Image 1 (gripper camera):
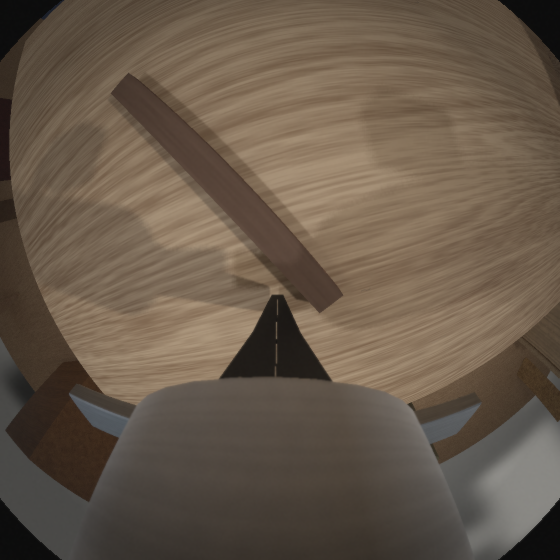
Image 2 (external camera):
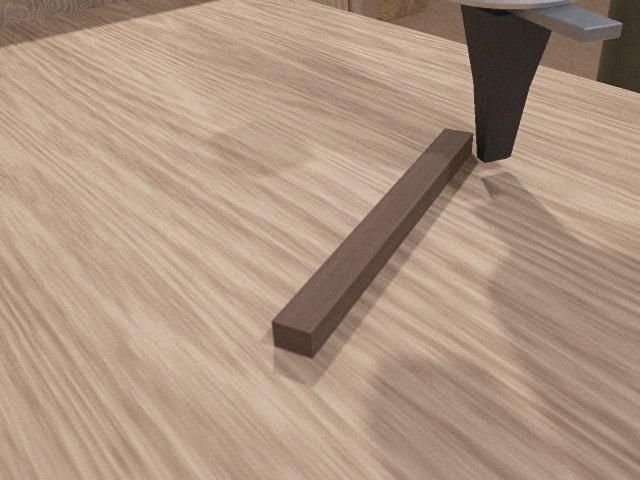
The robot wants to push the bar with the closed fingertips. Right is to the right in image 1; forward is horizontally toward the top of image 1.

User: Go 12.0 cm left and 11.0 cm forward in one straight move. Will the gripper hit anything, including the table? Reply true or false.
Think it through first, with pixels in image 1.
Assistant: Path of the gripper's tip: (277, 306) to (93, 146)
Height above the table: 0.7 cm to 0.7 cm
Nothing is in the way.
Answer: false
